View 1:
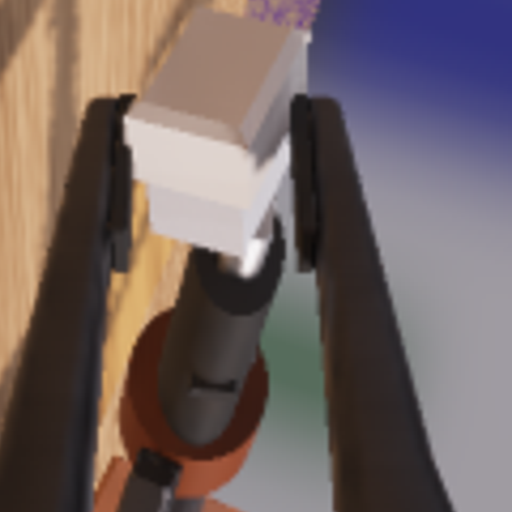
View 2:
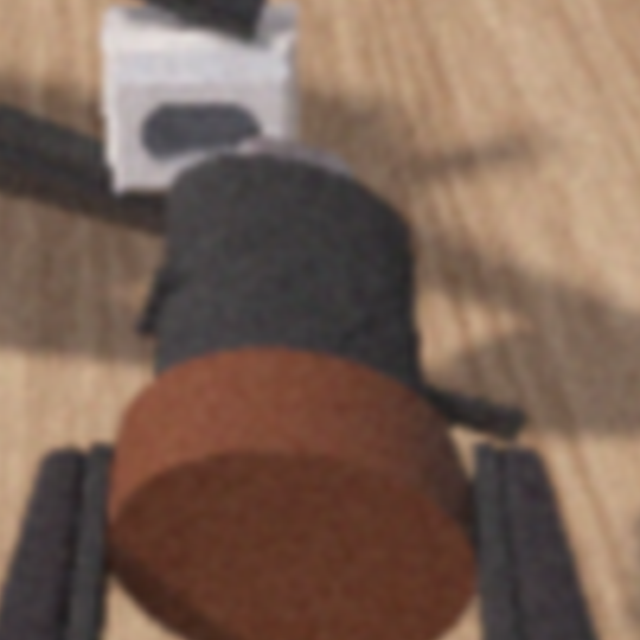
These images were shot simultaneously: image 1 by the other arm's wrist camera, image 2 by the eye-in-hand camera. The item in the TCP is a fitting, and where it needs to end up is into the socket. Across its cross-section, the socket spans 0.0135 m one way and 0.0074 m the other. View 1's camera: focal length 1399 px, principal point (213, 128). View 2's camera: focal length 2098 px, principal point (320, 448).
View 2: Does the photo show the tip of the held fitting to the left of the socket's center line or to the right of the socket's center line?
right
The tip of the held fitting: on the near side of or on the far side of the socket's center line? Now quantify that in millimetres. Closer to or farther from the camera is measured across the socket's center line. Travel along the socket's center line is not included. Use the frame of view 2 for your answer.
0.6 mm to the near side
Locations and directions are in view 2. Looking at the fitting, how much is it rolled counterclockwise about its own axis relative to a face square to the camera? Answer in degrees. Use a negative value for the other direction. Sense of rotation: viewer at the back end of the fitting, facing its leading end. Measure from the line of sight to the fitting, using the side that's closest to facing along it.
-19
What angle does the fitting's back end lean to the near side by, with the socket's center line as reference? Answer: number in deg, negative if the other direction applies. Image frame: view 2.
-12
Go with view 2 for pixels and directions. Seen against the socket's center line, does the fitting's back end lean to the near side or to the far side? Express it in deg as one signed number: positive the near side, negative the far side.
-12
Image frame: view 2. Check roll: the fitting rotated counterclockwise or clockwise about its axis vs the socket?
clockwise
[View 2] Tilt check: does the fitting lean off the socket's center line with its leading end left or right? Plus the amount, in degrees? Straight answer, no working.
1 deg right
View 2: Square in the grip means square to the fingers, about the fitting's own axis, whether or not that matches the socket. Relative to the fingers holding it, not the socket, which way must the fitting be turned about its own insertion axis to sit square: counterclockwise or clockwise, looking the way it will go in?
Counterclockwise
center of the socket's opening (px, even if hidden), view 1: (222, 196)
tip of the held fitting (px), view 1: (251, 207)
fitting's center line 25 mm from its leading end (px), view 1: (221, 304)
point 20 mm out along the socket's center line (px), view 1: (226, 289)
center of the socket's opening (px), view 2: (200, 134)
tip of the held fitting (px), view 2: (291, 170)
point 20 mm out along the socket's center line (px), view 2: (196, 201)
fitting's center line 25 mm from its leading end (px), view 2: (292, 312)
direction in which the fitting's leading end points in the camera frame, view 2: [-0.01, -0.64, 0.77]
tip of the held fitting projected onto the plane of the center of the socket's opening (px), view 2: (289, 130)
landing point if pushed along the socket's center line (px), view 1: (250, 148)
